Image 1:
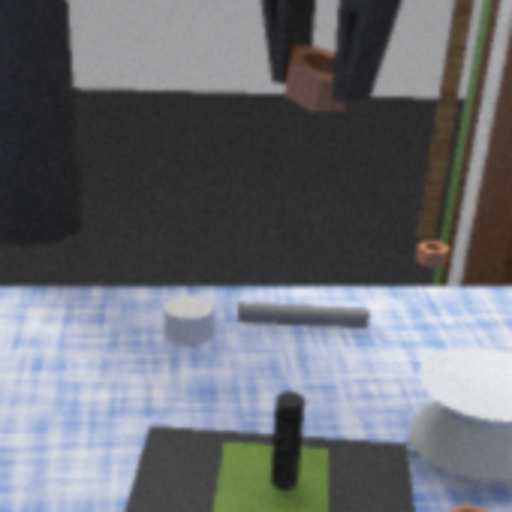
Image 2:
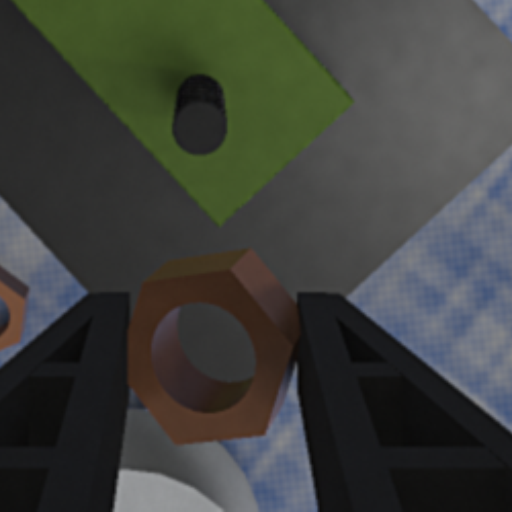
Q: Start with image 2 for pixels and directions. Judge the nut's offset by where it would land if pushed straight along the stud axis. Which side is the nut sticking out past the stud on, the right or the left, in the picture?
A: right
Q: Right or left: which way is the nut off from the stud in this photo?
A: It's off to the right.
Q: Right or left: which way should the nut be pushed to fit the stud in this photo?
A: It should be pushed to the left.
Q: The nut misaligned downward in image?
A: Yes
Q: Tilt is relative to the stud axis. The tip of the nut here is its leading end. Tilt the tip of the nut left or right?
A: Left
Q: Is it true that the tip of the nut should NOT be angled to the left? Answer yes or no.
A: no
